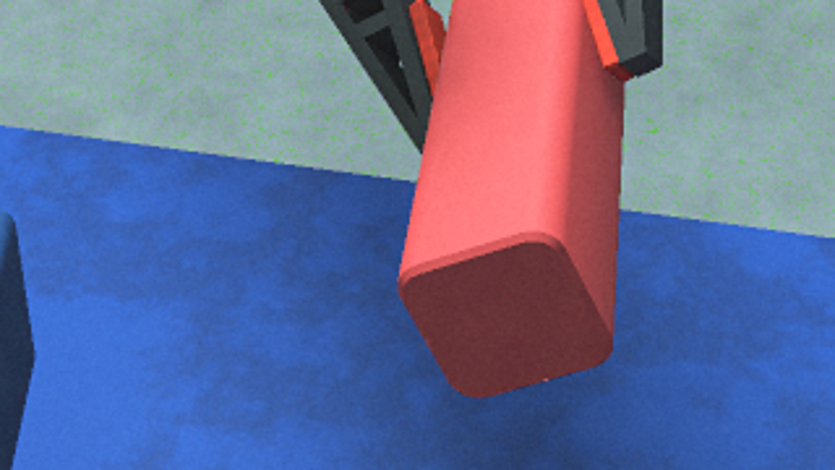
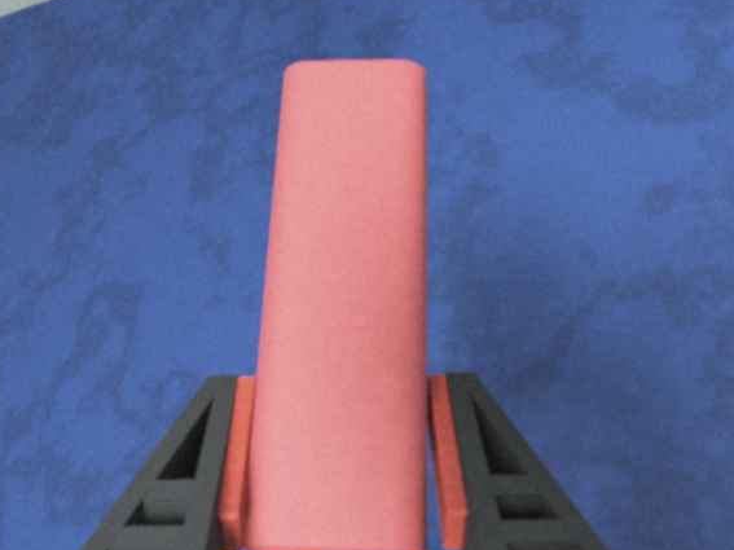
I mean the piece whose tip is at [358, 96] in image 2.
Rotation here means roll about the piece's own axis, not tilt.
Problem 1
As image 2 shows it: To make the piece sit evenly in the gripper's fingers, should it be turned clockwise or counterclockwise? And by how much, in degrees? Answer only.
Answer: clockwise, 5°
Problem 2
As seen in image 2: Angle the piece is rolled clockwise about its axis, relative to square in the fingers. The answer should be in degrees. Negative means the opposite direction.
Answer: -5
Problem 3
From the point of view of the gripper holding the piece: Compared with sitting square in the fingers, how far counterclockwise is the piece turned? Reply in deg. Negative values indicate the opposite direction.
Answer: 5
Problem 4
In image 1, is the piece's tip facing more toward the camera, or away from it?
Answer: toward
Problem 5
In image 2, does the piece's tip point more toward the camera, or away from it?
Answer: away
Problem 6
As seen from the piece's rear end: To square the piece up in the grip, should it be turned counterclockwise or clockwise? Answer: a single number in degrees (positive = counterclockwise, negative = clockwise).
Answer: -5
